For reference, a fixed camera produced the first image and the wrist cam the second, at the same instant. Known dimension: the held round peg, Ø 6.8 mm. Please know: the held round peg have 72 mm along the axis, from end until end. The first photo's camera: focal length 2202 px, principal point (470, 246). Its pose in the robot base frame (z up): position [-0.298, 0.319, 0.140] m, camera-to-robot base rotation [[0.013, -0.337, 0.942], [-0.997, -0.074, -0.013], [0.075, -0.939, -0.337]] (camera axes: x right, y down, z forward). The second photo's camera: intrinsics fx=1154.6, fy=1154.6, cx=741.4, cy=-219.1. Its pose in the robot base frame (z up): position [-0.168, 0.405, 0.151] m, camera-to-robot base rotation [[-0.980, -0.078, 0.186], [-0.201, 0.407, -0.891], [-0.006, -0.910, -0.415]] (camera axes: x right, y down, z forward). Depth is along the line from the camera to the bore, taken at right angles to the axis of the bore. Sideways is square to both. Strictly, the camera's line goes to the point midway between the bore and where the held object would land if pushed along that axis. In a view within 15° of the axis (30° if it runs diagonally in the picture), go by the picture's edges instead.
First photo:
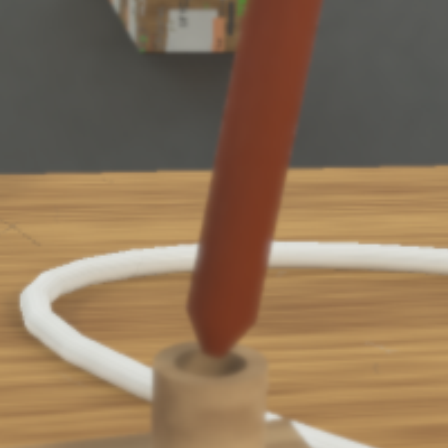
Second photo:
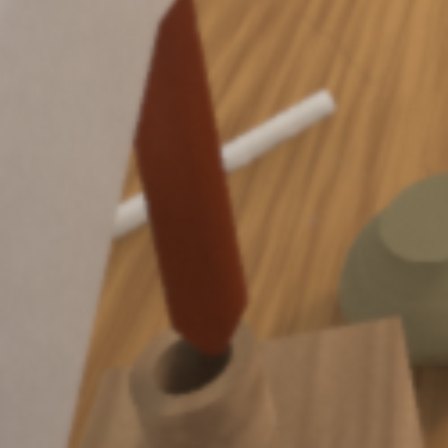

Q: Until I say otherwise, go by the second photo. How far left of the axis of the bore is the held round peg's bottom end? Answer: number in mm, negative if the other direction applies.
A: -2.2
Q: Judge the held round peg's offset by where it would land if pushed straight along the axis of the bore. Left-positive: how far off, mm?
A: -2.2 mm
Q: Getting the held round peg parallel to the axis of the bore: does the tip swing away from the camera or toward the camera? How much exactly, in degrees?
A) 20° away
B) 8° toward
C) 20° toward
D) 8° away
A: D
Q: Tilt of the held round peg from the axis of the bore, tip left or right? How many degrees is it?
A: Left, 3°
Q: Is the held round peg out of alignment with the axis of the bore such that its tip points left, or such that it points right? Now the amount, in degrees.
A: Left, 3°
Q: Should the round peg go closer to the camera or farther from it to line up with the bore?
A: Farther
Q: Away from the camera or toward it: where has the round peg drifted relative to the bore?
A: Toward it
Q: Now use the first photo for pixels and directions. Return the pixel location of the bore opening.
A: (210, 362)
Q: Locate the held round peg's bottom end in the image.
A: (213, 353)
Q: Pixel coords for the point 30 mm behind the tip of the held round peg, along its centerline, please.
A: (274, 51)
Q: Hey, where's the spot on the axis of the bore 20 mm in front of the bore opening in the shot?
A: (218, 166)
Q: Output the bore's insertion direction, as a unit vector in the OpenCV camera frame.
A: [-0.07, 0.94, 0.34]
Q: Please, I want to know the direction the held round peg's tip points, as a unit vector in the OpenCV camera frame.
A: [-0.22, 0.94, 0.27]
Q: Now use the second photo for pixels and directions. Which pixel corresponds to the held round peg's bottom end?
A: (216, 346)
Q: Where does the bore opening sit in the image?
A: (193, 361)
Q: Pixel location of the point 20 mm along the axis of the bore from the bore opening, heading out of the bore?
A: (146, 202)
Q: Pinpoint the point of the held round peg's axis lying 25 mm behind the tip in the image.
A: (170, 111)
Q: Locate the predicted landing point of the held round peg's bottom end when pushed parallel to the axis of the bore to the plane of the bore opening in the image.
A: (221, 362)
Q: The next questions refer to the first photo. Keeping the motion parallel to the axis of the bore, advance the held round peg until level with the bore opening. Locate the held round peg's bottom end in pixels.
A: (212, 373)
